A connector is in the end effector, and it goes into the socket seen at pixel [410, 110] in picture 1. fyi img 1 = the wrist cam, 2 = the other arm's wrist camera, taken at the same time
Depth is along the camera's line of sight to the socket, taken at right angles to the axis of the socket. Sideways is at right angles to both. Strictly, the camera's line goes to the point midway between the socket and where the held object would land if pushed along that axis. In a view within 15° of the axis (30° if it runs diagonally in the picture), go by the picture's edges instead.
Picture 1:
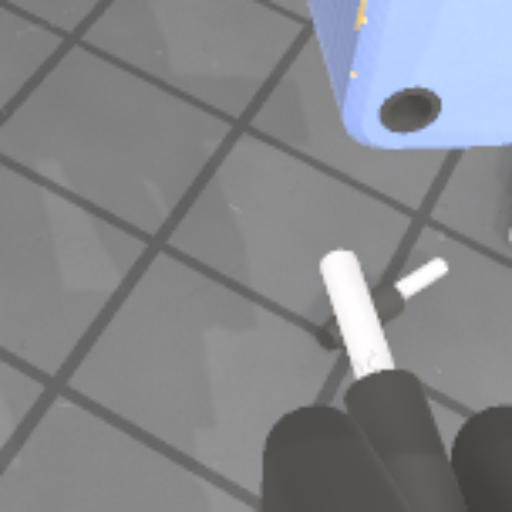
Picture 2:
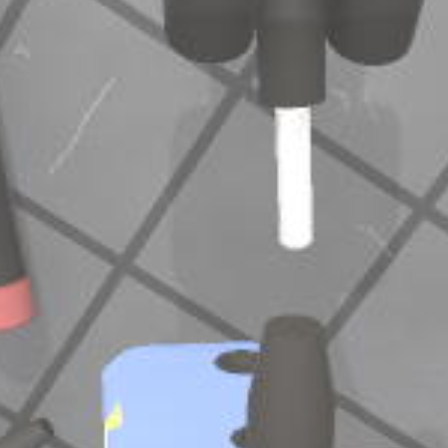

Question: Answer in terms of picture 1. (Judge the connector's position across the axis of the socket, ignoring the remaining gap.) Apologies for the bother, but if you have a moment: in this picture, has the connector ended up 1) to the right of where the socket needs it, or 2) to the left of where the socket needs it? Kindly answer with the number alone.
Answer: 2
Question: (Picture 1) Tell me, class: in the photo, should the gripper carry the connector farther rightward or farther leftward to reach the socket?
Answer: It should carry it farther rightward.
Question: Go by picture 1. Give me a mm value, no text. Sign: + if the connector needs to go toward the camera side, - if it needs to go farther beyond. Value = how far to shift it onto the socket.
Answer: 9
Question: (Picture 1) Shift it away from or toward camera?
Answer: Toward
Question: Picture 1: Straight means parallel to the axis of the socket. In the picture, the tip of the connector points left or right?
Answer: left
